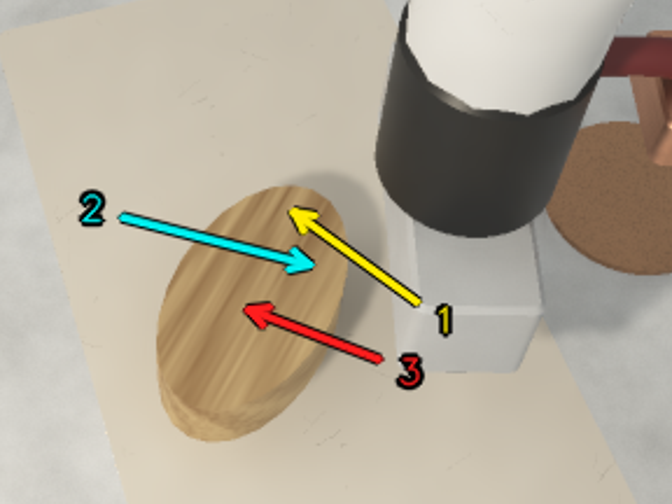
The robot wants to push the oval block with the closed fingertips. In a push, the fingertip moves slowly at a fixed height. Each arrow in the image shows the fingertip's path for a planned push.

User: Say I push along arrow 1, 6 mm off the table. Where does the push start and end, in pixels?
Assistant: From [417, 301] to [294, 212]

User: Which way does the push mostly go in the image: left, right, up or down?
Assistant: left

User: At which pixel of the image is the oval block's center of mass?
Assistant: [252, 310]

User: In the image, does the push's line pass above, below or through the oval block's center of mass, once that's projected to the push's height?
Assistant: Above it

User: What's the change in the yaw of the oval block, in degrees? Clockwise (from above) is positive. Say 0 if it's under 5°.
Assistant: -32
